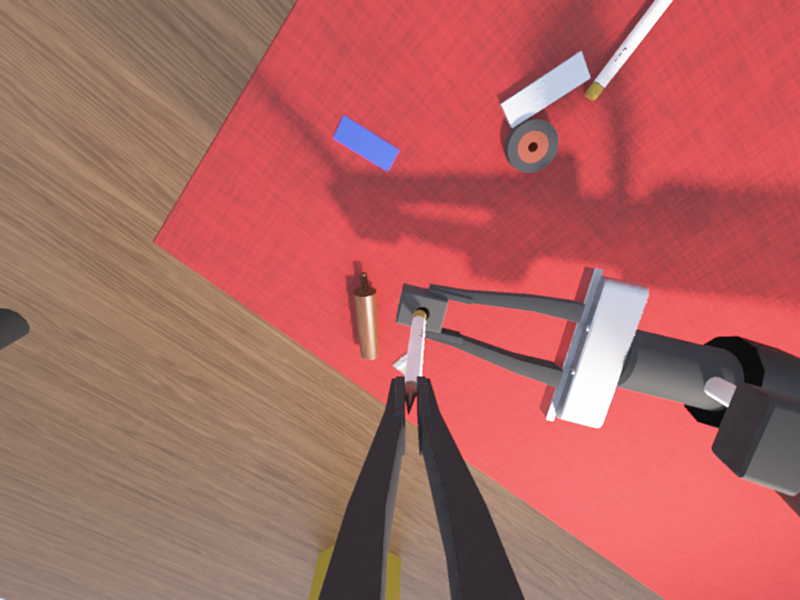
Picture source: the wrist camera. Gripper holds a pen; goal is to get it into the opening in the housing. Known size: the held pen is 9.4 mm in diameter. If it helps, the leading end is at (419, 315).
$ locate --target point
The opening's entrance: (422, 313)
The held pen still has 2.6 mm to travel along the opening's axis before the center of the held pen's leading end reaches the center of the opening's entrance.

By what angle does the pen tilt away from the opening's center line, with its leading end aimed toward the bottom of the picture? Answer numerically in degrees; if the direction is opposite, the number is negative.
-16
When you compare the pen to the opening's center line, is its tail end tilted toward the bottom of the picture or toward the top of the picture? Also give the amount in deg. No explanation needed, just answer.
down, 16°
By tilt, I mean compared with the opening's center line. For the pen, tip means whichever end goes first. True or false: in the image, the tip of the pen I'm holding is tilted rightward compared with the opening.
True
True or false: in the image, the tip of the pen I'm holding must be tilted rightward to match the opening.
False
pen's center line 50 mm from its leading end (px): (415, 354)
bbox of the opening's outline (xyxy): [415, 306, 429, 320]
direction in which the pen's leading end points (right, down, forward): [0.11, -0.42, 0.90]
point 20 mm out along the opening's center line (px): (423, 319)
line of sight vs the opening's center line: 13°
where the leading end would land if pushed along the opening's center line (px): (419, 314)
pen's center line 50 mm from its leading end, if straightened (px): (422, 333)
